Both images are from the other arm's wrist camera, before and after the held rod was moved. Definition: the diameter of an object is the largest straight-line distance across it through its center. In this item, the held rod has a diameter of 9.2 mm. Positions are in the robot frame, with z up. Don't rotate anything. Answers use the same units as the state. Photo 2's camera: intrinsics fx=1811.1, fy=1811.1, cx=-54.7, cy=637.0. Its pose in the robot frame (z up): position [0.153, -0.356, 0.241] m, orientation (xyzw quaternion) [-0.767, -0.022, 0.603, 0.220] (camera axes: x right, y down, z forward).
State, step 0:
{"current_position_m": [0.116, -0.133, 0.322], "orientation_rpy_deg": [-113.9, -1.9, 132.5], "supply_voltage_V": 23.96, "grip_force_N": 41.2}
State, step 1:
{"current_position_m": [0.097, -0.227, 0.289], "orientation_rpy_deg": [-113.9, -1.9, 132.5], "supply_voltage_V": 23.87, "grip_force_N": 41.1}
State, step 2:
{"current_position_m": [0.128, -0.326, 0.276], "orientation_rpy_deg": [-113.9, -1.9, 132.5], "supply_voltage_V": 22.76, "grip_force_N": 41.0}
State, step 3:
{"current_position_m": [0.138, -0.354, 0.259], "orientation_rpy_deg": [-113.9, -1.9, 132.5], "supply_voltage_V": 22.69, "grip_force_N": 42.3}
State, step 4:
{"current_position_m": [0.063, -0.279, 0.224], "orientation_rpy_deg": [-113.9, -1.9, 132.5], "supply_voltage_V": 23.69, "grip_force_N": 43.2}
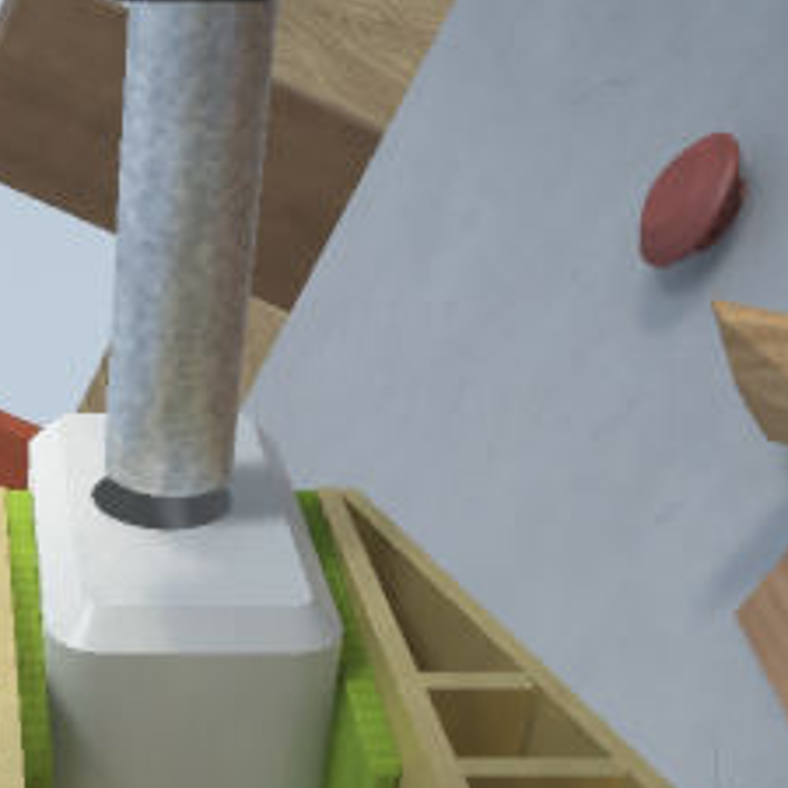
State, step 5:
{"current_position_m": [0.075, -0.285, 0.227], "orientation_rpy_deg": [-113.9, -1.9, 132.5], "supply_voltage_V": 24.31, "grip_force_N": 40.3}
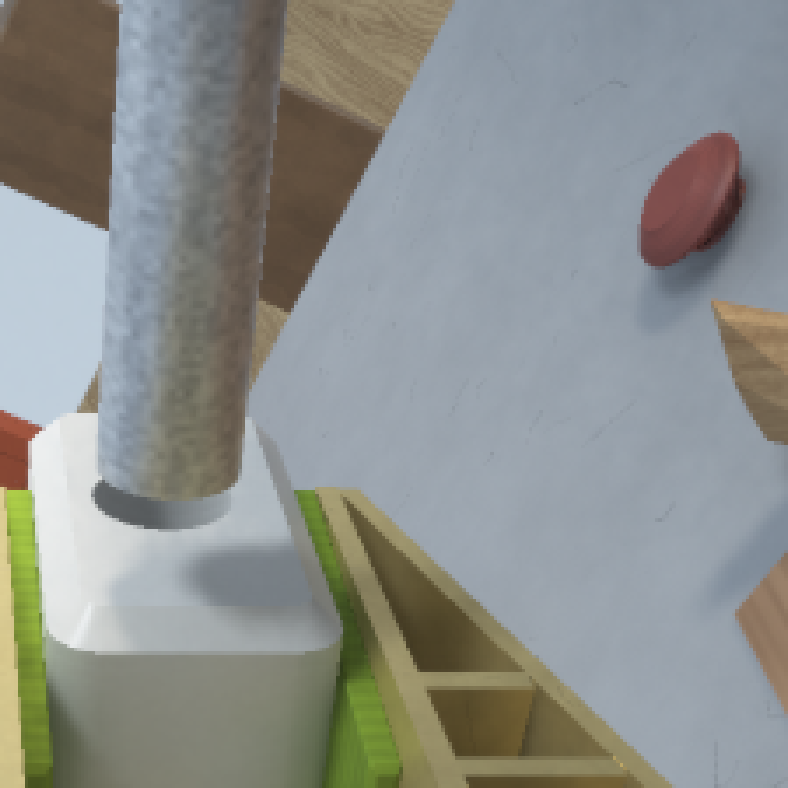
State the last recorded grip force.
40.3 N
